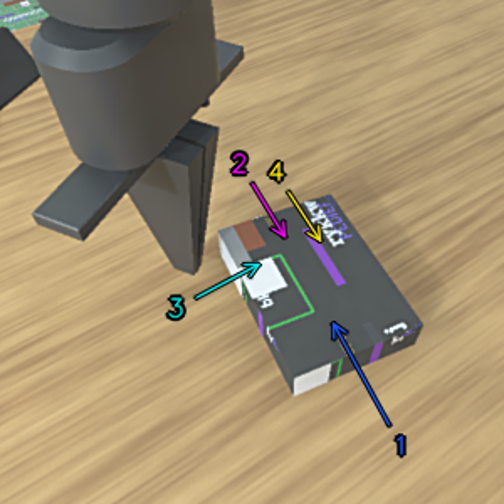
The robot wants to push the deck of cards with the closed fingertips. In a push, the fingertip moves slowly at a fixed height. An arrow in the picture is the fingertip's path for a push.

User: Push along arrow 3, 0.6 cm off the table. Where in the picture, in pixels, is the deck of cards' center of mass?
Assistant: [313, 286]

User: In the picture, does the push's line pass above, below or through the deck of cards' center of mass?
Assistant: Above it

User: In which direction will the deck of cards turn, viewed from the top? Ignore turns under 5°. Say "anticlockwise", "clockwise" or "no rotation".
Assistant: clockwise
